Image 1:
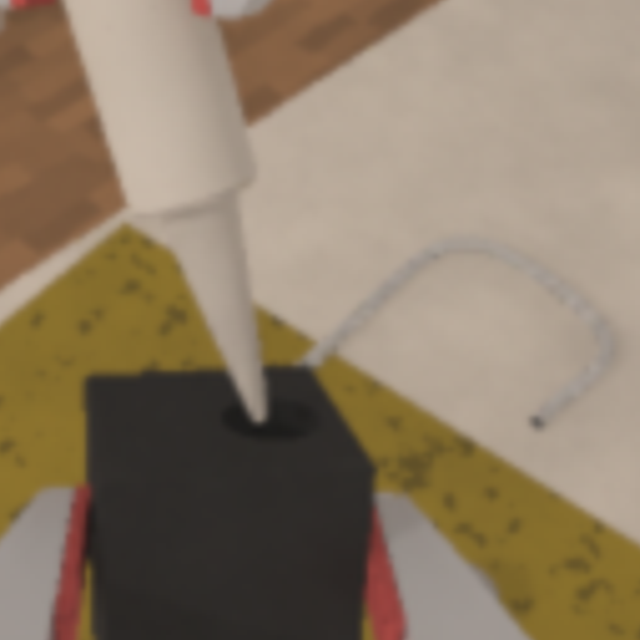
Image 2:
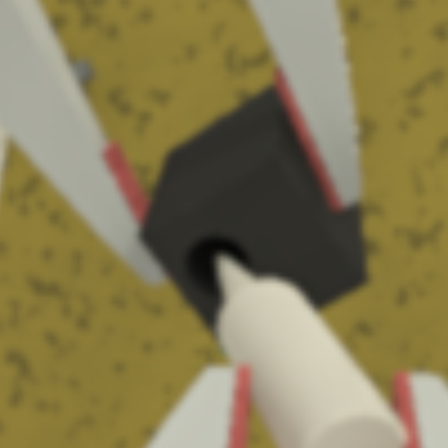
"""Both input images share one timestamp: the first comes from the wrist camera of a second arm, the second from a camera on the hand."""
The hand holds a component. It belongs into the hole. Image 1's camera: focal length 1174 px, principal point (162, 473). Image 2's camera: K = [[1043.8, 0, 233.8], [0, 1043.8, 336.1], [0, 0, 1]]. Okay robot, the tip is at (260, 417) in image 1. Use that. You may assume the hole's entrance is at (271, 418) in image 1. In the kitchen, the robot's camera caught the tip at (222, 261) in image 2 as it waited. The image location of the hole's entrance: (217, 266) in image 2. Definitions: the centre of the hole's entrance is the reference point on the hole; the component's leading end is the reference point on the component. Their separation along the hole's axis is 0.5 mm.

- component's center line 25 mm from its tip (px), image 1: (206, 234)
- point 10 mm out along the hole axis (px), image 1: (274, 347)
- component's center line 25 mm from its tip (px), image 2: (255, 311)
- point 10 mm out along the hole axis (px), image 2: (213, 288)
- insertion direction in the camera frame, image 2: [0.06, -0.48, 0.87]
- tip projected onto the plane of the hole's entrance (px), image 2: (222, 260)
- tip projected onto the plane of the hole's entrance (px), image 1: (260, 421)
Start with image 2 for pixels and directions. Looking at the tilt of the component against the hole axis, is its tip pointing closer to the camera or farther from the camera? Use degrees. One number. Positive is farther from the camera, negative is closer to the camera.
6
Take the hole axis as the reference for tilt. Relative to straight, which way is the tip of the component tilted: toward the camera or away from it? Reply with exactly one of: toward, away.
away
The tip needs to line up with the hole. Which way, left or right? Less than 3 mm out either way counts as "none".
none
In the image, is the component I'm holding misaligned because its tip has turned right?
No
